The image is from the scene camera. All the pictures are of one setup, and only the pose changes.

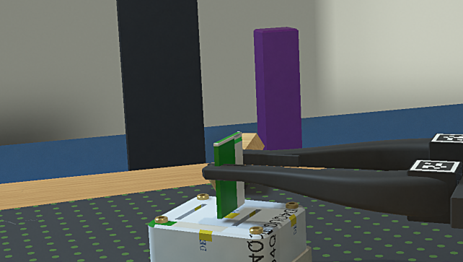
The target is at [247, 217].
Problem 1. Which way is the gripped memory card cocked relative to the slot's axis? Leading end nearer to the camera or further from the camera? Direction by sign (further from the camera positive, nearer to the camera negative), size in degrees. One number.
0
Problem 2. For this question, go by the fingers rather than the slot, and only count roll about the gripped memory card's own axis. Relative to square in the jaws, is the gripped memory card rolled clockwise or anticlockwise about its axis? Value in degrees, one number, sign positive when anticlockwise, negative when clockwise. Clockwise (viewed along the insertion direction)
-3
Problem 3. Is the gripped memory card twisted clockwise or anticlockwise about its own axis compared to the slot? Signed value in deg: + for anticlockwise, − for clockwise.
2
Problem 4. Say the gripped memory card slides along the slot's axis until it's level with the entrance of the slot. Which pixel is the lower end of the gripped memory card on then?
[231, 214]

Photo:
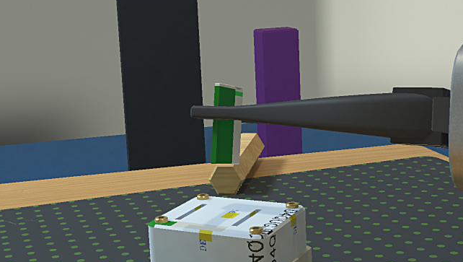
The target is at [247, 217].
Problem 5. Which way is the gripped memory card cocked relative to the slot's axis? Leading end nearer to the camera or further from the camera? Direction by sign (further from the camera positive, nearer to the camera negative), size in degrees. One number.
-12
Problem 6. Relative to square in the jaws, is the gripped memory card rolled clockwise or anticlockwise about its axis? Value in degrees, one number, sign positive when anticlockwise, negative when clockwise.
5
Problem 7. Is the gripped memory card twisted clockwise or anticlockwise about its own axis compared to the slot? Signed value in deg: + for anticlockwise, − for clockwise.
3
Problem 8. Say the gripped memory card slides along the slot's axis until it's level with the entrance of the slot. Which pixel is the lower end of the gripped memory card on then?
[228, 222]

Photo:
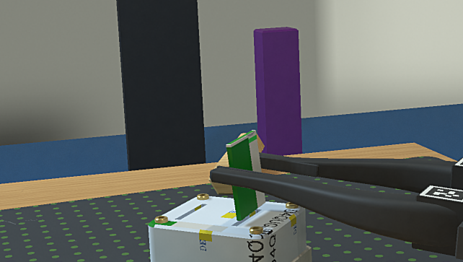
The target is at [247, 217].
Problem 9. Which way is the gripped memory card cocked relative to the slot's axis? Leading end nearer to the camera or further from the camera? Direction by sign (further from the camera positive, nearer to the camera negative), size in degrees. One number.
0
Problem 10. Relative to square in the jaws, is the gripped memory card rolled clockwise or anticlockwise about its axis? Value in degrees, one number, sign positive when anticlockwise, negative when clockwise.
0
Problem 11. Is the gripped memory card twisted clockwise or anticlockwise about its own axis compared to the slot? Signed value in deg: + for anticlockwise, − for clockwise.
0
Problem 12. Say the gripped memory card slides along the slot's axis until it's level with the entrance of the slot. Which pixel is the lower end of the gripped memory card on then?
[251, 217]

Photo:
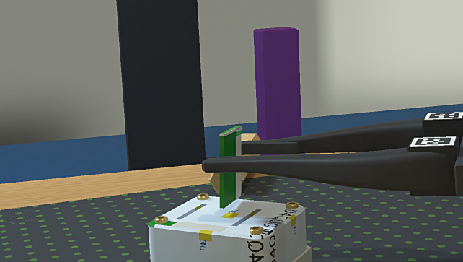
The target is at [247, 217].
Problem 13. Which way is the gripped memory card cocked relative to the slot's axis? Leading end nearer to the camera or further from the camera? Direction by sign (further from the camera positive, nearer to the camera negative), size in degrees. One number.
-2
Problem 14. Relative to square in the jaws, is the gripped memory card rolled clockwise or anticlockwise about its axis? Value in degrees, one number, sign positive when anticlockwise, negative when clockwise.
0
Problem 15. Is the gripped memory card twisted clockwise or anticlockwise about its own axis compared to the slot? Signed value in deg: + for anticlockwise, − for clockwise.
9
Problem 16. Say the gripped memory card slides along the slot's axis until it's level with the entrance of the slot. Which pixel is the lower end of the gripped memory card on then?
[230, 208]

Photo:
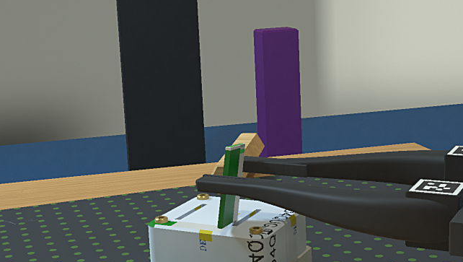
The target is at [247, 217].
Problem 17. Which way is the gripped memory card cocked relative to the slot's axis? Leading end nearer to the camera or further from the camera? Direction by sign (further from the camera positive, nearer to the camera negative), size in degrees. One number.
-7
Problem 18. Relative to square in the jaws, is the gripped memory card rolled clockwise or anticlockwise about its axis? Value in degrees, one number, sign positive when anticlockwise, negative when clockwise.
12
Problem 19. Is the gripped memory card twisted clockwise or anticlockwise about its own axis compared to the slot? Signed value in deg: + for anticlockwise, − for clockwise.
12
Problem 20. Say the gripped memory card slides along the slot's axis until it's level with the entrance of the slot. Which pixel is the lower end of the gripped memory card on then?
[227, 228]

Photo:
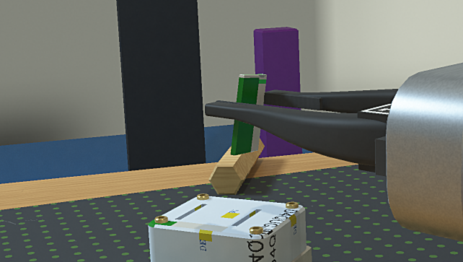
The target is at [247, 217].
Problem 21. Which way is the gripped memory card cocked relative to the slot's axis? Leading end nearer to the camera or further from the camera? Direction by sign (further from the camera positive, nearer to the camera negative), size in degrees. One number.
-4
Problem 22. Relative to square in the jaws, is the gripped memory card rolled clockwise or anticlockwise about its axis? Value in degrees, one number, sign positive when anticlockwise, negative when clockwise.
21
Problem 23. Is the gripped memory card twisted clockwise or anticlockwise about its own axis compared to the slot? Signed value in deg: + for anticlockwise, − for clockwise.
3
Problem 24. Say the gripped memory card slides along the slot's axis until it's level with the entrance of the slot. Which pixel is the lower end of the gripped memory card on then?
[247, 221]

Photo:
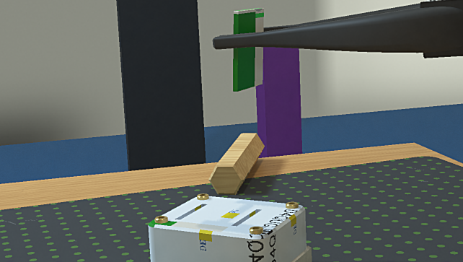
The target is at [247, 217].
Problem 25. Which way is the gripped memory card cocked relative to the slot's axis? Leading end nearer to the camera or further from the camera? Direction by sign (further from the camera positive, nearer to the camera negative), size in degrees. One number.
0
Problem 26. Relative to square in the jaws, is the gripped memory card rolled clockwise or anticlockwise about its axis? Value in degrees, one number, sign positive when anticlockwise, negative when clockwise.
0
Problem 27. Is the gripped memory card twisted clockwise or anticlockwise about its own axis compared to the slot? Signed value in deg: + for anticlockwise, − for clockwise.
0
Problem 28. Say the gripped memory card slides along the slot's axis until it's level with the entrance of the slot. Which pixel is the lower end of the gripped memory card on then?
[253, 215]

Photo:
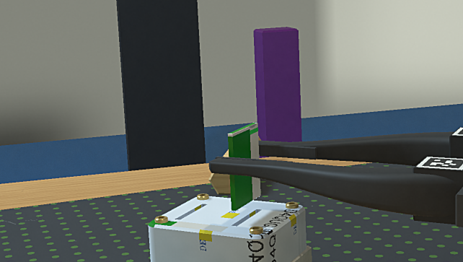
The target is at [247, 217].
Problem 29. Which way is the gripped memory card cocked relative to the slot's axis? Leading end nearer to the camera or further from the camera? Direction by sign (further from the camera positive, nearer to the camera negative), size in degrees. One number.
0
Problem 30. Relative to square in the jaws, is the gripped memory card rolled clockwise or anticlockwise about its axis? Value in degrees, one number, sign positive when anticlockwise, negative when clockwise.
0
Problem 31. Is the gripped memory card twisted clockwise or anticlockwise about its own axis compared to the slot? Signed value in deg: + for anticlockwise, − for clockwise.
0
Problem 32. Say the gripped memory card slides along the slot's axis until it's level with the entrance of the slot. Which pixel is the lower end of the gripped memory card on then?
[247, 217]
